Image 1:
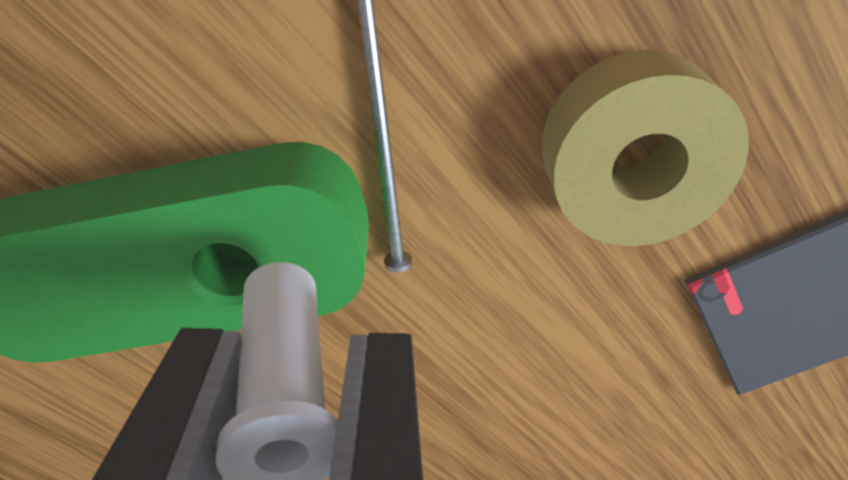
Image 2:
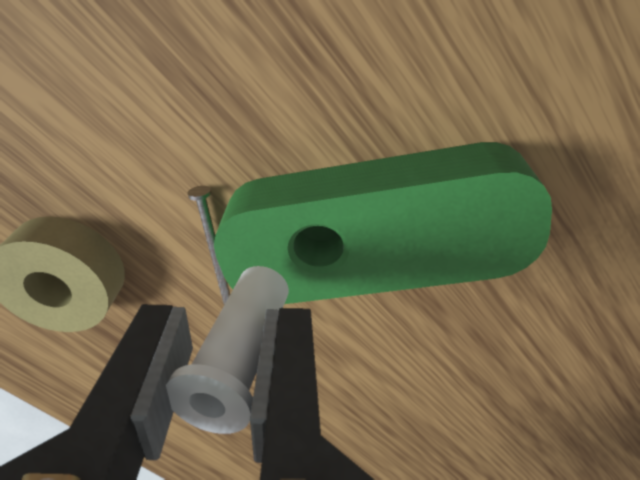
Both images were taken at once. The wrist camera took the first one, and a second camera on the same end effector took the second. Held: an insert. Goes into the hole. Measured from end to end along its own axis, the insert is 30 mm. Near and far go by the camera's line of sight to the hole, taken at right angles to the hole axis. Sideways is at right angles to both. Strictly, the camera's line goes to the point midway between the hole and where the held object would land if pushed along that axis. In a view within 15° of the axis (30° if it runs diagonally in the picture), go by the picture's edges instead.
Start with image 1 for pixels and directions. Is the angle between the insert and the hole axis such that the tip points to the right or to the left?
Left
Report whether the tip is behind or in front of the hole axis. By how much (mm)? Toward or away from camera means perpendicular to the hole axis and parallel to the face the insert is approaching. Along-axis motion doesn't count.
In front, 7.5 mm
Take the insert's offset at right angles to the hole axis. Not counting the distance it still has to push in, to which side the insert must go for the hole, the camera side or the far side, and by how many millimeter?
To the far side, 7.5 mm.
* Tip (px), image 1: (280, 290)
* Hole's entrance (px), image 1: (224, 274)
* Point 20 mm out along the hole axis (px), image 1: (191, 362)
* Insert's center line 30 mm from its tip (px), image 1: (281, 455)
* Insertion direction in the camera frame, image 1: [-0.02, -0.57, 0.82]
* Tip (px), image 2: (264, 286)
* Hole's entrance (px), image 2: (318, 249)
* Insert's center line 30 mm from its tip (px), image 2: (207, 405)
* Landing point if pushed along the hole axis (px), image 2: (269, 261)
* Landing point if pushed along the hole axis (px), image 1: (288, 256)
